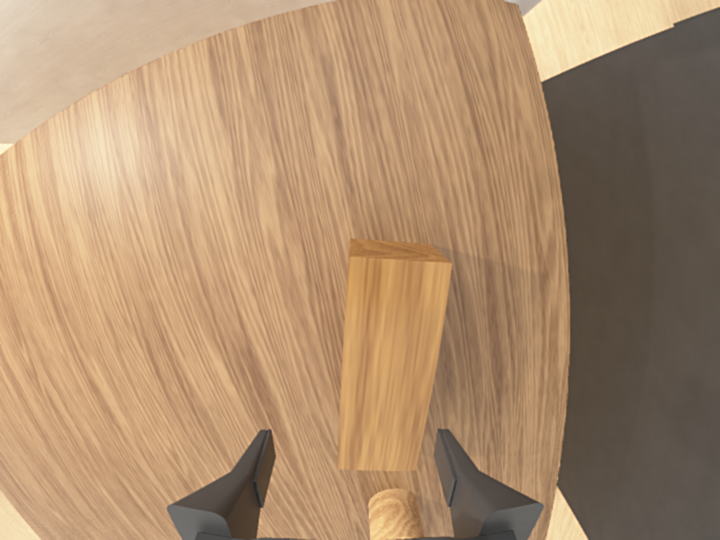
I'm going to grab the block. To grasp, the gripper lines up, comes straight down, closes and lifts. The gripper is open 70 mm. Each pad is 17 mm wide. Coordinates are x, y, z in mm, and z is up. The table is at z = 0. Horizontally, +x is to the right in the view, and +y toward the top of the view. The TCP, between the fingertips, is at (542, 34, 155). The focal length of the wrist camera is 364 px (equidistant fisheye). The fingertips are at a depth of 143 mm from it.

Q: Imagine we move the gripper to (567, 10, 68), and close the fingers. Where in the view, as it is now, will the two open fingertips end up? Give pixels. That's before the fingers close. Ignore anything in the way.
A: (339, 384) and (443, 382)

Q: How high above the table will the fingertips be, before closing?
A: 68 mm

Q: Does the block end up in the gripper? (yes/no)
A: no

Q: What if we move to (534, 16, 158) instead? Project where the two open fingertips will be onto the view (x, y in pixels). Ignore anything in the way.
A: (259, 473) and (413, 475)

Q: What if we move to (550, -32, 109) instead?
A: (310, 471) and (421, 469)
